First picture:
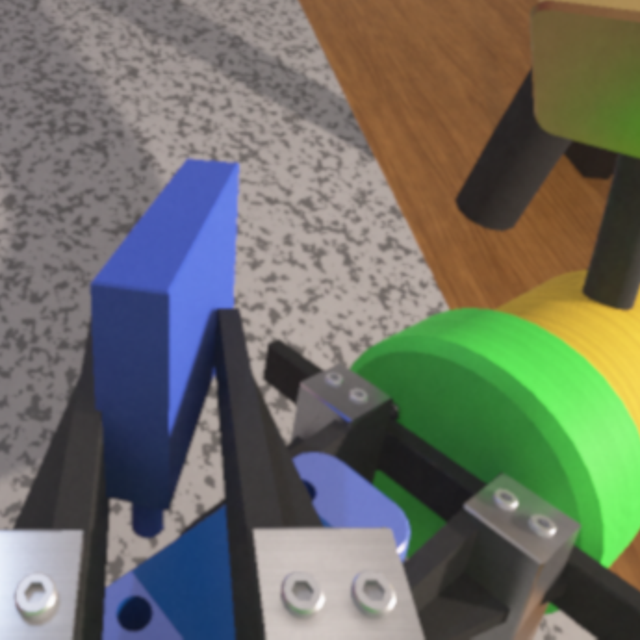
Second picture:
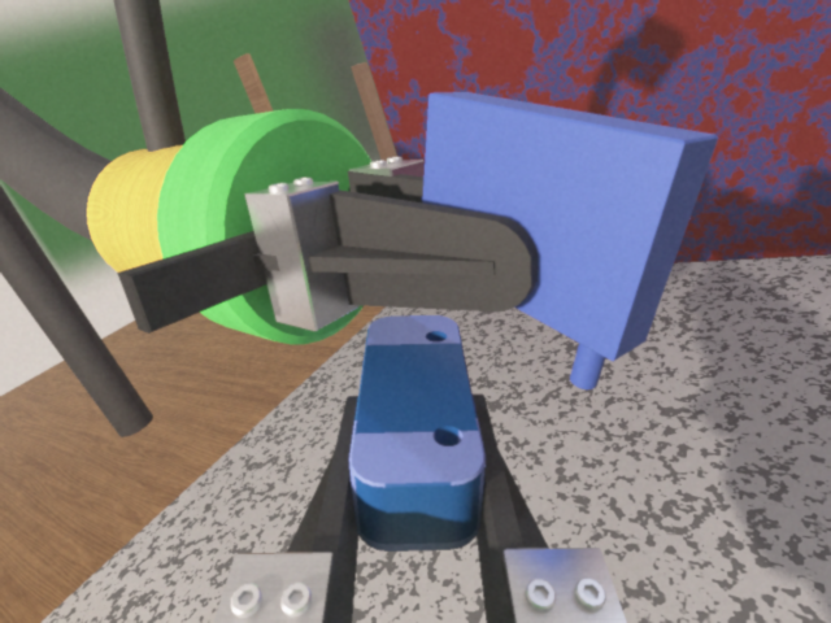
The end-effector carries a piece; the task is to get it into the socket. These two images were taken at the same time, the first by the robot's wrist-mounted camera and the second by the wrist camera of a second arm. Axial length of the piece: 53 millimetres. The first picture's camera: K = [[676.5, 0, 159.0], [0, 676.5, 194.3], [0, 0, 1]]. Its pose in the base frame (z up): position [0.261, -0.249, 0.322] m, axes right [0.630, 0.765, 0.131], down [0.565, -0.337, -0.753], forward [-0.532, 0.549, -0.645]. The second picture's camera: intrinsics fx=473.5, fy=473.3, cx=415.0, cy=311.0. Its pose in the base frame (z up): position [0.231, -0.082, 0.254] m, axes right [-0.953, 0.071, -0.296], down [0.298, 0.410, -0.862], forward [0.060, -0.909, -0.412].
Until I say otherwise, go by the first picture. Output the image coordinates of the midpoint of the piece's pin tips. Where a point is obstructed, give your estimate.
[177, 444]

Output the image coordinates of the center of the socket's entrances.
[225, 546]

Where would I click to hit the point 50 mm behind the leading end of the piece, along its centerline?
[179, 224]

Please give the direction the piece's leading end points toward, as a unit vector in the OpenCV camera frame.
[0.00, 0.93, 0.36]

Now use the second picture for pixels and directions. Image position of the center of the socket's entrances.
[441, 378]

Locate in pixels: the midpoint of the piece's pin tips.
[508, 337]

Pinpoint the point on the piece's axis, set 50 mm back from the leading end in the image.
[546, 126]

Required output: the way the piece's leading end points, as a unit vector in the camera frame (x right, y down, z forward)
[-0.05, 0.86, 0.51]

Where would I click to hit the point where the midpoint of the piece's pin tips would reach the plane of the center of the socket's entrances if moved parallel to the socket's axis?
[504, 379]

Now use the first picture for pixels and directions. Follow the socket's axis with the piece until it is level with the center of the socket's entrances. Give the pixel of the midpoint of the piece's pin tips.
[177, 488]

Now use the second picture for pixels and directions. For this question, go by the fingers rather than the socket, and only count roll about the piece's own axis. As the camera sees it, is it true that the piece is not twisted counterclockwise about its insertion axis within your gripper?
Yes

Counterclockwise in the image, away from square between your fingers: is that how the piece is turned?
No

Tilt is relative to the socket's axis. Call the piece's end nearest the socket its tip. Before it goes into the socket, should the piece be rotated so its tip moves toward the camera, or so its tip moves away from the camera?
It should be rotated so its tip moves toward the camera.

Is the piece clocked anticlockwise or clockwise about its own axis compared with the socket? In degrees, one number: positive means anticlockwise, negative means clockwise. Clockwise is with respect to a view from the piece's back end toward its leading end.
37

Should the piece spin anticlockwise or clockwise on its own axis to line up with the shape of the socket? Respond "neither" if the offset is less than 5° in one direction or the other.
Clockwise

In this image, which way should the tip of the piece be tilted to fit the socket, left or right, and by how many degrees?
Right, 4 degrees
